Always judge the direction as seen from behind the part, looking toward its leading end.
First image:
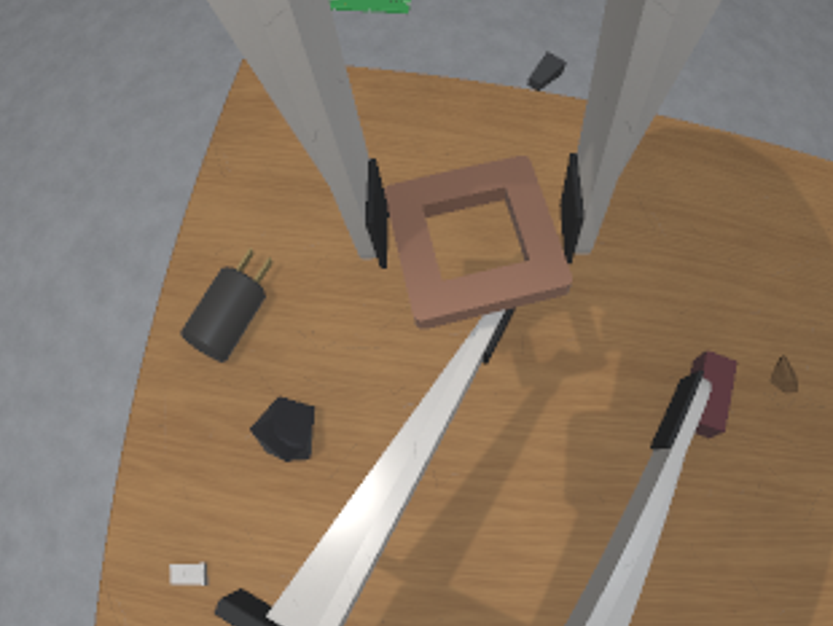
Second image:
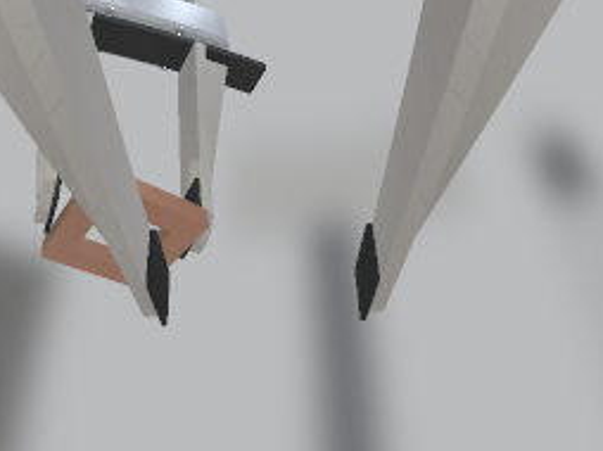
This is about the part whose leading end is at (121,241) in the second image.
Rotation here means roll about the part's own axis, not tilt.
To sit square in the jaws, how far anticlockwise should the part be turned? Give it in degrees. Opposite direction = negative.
-13.2
